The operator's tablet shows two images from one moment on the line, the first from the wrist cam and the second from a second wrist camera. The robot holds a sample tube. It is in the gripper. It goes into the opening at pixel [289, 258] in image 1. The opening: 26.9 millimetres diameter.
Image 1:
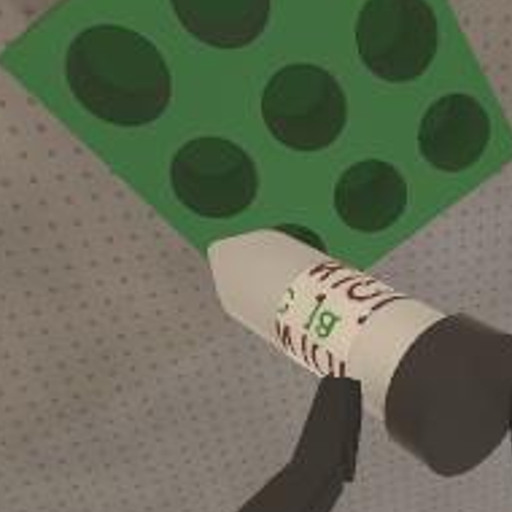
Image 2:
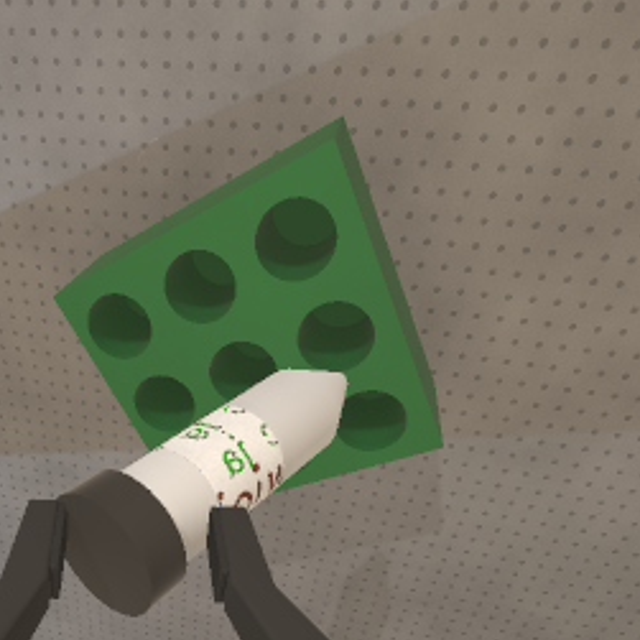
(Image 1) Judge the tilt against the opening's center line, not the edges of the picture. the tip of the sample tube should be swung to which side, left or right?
right
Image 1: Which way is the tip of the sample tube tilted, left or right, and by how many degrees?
Left, 26 degrees
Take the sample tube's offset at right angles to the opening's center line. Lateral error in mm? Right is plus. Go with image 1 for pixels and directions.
-20 mm
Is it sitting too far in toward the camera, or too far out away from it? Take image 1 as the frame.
Too far in toward the camera
